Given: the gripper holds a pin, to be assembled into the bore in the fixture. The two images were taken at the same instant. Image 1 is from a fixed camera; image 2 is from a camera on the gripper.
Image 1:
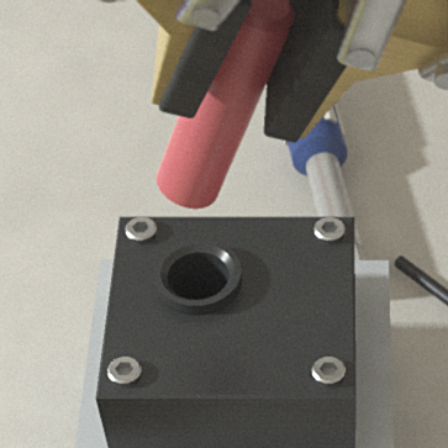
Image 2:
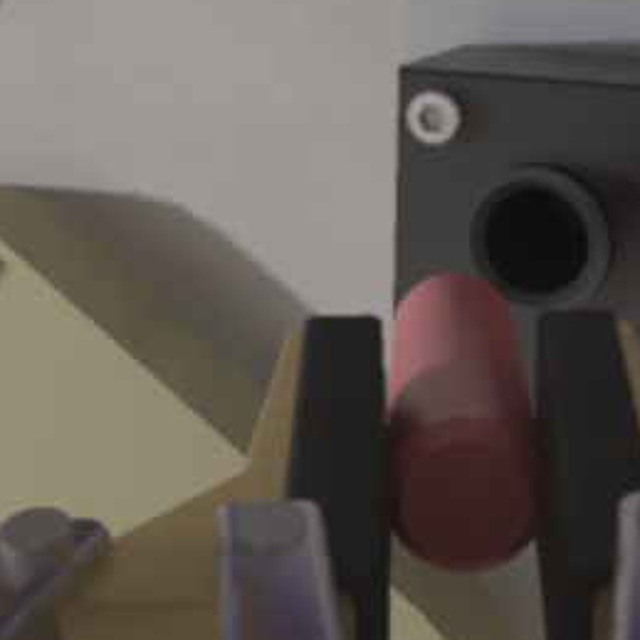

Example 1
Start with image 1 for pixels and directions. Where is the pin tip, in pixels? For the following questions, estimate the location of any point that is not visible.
[185, 189]
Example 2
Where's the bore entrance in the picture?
[197, 271]
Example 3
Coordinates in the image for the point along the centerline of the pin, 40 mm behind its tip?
[248, 33]
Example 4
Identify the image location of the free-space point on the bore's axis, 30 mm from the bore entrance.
[184, 171]
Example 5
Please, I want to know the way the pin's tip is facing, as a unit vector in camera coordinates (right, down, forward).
[-0.36, 0.58, 0.73]
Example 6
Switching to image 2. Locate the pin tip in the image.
[453, 328]
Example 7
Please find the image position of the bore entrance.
[532, 244]
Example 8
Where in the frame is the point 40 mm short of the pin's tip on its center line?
[463, 466]
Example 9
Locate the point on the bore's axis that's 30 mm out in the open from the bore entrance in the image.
[445, 309]
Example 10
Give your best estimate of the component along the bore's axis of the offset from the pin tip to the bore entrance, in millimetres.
28 mm
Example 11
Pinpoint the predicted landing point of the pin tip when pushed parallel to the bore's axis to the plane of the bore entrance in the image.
[533, 265]
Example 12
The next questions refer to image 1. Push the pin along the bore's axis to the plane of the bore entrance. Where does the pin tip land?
[197, 281]
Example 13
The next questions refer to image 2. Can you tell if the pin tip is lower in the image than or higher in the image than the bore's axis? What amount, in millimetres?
lower, 3 mm
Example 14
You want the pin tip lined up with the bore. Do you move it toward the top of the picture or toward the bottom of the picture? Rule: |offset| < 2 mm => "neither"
up
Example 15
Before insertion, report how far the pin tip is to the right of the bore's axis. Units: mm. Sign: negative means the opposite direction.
0
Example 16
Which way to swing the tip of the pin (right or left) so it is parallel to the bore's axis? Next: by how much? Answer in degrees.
right, 21°
